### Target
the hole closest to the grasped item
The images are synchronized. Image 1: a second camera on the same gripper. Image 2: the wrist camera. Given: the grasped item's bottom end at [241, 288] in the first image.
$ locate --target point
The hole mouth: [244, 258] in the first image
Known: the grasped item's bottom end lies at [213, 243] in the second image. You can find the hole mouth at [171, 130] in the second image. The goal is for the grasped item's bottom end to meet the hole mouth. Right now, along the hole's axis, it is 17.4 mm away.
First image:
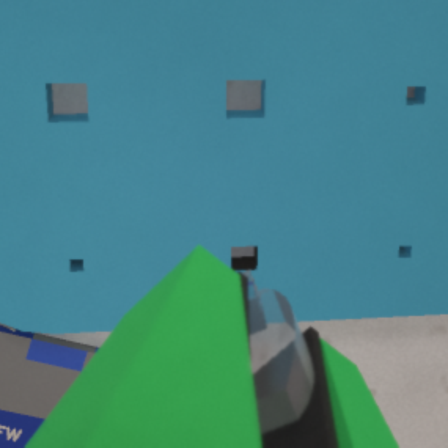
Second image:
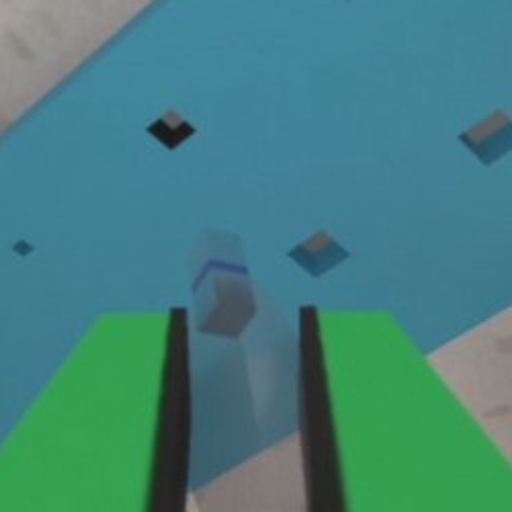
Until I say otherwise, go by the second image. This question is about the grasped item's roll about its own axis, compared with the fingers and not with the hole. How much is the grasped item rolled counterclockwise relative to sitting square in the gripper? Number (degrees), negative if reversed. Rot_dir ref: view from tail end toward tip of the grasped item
-28
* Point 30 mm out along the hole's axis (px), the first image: [270, 382]
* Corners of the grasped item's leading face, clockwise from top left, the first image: [222, 279], [250, 268], [260, 296], [232, 307]
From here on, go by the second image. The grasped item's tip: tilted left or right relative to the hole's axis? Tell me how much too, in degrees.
Left, 9°
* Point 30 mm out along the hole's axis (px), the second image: [152, 324]
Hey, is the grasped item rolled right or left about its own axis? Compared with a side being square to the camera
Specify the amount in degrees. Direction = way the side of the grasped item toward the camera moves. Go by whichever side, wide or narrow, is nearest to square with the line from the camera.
Right, 33°
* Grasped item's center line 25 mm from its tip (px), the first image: [254, 387]
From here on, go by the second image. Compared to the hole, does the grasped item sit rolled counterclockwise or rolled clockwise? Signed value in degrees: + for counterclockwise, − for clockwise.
20
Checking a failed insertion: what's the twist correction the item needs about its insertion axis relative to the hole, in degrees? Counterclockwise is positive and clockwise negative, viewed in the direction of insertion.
-20°
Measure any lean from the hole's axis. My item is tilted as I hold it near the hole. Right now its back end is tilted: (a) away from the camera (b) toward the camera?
a
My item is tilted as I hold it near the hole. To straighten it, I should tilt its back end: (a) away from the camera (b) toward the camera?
b
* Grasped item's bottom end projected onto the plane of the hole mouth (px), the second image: [214, 144]
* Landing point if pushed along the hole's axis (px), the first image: [230, 230]
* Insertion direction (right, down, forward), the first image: [-0.08, -0.22, 0.97]
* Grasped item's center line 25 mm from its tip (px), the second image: [256, 483]
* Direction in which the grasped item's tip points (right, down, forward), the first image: [-0.03, -0.05, 1.00]
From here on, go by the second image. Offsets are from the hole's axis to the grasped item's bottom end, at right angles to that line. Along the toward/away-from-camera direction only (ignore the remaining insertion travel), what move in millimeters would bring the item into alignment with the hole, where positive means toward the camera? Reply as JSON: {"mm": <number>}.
{"mm": 2}
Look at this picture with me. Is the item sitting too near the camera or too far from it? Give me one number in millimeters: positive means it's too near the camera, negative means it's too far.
-2 mm
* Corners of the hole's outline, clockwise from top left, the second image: [145, 129], [171, 108], [197, 130], [171, 151]
